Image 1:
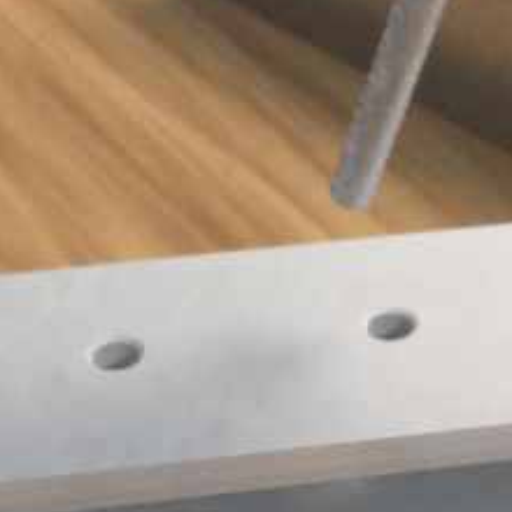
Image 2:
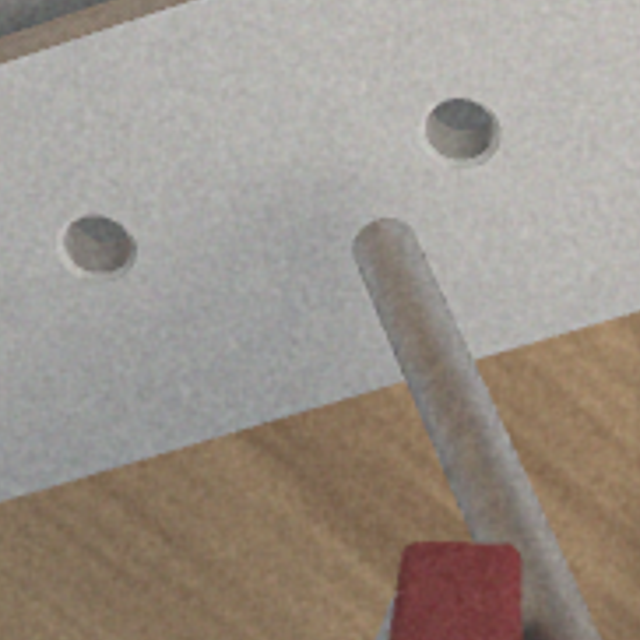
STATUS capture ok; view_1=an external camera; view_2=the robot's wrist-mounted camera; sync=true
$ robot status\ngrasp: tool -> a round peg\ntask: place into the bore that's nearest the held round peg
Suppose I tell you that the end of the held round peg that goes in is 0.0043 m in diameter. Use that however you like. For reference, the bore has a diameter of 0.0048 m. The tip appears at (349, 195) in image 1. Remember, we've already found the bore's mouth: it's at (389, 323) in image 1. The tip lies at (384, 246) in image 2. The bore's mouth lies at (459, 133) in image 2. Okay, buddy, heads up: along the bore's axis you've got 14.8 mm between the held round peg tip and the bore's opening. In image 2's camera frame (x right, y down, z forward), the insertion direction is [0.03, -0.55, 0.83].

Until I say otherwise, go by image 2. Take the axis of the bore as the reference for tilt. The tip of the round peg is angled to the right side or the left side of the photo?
It is angled to the left side.
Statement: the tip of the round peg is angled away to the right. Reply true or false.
false
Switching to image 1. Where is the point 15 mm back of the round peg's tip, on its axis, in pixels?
(395, 72)
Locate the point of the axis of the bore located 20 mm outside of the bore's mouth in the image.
(387, 154)
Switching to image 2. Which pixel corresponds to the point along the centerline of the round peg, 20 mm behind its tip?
(461, 421)
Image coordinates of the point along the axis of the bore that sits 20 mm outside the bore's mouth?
(438, 292)
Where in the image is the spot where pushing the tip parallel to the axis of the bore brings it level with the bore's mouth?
(403, 130)
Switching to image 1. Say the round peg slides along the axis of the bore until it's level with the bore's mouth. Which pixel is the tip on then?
(352, 318)
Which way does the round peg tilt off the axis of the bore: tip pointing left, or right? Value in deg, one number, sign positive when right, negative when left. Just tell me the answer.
-17.4
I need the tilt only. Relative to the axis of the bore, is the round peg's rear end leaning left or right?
Right
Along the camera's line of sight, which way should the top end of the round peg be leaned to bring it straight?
Away from the camera
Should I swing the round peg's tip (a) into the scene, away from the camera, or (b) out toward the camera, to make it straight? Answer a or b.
b
